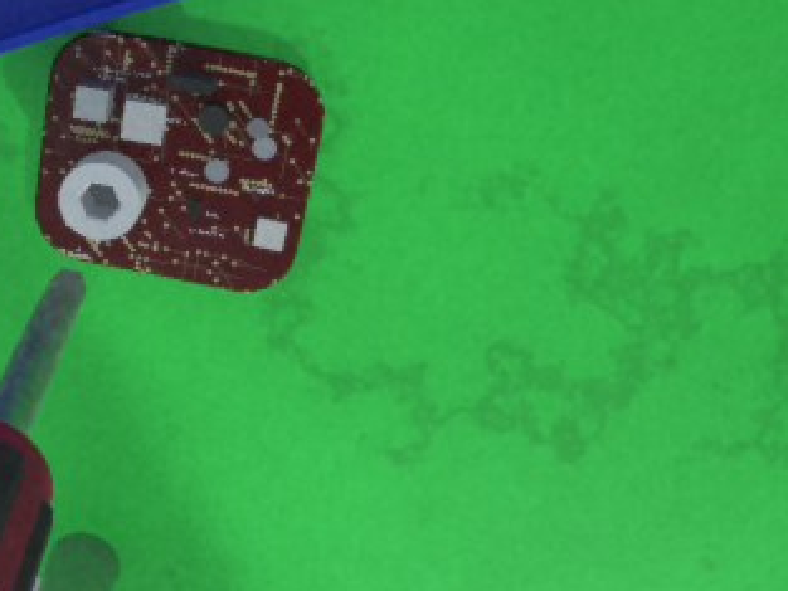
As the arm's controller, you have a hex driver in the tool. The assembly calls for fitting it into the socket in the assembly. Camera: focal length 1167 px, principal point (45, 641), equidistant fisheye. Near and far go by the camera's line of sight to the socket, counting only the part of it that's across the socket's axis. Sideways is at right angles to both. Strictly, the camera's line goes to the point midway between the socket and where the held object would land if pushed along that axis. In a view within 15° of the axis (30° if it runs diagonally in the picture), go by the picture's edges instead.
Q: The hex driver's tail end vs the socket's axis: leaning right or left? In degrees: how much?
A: 2 degrees right
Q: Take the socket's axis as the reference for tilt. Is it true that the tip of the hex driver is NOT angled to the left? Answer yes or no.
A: no
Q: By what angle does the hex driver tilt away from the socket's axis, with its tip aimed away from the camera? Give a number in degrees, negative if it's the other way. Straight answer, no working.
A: 2
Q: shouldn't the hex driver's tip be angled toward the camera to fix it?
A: yes
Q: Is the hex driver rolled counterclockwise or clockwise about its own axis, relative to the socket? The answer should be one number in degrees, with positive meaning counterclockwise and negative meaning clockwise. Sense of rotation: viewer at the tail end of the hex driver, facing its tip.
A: -5
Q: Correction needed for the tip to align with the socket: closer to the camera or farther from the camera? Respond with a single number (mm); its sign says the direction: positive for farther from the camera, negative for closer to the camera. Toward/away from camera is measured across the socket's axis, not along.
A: -15.5
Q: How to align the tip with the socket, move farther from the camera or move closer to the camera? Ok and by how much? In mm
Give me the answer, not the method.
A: 15.5 mm closer
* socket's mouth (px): (99, 202)
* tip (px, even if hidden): (68, 284)
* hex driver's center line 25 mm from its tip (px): (49, 327)
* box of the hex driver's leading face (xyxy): [53, 269, 84, 298]
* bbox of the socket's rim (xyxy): [79, 183, 119, 220]
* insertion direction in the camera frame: [0.22, -0.60, 0.77]
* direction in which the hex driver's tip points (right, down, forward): [0.17, -0.60, 0.78]
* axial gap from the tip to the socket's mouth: 11.0 mm
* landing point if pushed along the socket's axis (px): (78, 267)
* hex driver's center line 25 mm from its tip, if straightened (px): (42, 328)
